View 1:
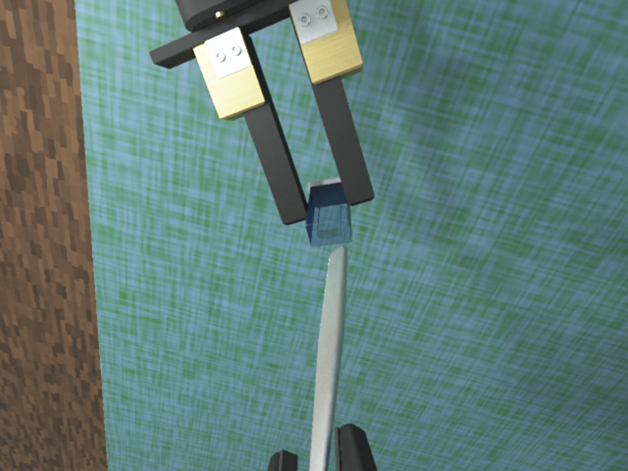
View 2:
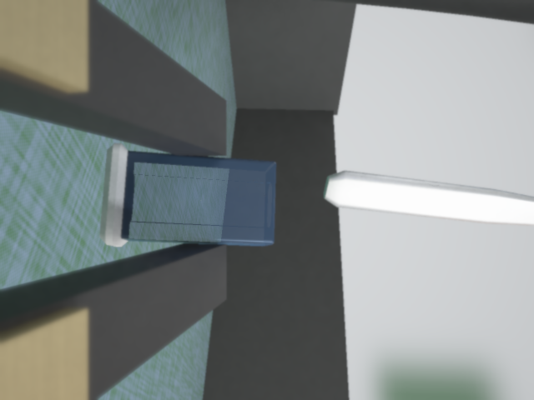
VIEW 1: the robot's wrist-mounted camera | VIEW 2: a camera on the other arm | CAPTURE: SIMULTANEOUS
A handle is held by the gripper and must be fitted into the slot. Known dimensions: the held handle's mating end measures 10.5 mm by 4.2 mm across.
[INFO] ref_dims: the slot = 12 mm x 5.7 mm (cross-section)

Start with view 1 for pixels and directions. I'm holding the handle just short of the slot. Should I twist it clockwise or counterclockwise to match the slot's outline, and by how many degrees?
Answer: Clockwise, 32 degrees.
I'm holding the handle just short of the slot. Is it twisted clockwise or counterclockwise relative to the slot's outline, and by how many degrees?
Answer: Counterclockwise, 32 degrees.
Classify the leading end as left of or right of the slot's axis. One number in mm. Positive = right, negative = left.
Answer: +5.1
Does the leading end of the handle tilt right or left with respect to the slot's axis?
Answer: Right
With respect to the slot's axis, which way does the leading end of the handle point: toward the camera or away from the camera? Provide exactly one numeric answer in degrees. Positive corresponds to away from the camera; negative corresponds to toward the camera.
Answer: +1
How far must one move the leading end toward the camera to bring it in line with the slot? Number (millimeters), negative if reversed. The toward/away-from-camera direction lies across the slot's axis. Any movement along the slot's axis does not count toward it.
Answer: -3.0
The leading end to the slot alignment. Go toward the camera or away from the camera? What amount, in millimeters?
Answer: Away, 3.0 mm
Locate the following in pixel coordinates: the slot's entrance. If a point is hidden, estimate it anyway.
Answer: [329, 234]
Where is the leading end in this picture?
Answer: [339, 249]
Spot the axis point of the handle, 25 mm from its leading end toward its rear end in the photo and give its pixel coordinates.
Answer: [335, 289]
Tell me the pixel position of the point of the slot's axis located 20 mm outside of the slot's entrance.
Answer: [328, 261]
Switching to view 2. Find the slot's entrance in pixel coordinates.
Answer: [269, 205]
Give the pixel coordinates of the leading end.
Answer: [326, 187]
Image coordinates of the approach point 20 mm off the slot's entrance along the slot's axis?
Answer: [341, 209]
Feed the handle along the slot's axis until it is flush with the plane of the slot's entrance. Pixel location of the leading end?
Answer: [271, 183]
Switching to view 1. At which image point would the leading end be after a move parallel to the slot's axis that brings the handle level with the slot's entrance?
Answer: [339, 229]
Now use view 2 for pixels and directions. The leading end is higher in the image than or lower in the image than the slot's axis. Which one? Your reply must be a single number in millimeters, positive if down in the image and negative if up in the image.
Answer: -5.8
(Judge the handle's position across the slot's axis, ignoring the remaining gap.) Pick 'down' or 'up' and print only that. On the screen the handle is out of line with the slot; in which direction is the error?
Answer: up
